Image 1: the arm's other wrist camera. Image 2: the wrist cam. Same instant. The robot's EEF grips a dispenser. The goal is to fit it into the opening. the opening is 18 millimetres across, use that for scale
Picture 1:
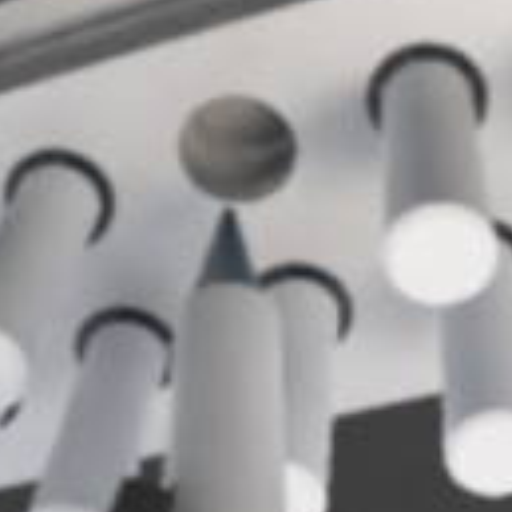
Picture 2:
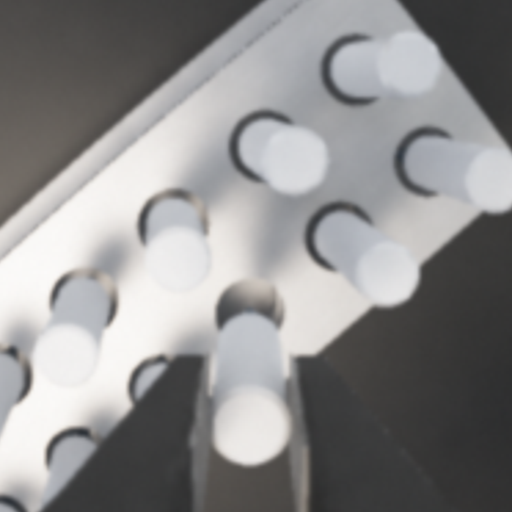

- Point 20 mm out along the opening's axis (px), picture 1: (222, 209)

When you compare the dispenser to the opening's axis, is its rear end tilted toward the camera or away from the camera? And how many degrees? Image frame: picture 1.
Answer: 1° away

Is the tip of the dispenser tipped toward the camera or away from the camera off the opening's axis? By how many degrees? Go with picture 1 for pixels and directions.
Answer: 1° toward

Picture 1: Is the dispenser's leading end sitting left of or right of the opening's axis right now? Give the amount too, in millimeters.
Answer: 0.9 mm right
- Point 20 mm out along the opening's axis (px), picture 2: (259, 333)
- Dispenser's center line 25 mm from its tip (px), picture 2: (249, 339)
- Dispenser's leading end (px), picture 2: (249, 311)

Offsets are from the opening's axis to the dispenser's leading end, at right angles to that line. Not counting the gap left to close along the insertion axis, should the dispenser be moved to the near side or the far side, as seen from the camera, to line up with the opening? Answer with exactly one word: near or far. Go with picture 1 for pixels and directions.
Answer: near
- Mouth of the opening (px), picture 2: (250, 313)
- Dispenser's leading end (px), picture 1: (228, 212)

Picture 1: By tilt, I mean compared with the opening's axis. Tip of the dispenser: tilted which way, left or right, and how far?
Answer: 6° to the left
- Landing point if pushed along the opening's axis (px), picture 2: (244, 299)
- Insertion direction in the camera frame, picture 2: [-0.11, -0.20, 0.97]
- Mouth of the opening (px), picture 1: (237, 150)
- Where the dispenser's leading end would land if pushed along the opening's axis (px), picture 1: (237, 173)
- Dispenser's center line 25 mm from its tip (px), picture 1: (227, 308)

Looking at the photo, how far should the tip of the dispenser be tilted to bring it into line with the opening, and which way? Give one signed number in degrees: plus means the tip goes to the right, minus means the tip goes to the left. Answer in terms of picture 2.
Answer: -6°

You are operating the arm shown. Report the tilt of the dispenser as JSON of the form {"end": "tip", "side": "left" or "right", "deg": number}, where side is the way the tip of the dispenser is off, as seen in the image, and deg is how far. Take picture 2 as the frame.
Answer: {"end": "tip", "side": "right", "deg": 6}
